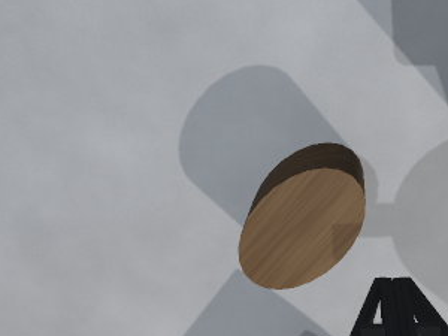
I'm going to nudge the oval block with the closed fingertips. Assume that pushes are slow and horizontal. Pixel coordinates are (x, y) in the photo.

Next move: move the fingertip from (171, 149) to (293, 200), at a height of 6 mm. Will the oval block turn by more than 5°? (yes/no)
no

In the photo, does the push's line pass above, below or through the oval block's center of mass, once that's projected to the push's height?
Through it

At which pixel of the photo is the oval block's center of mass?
(303, 214)
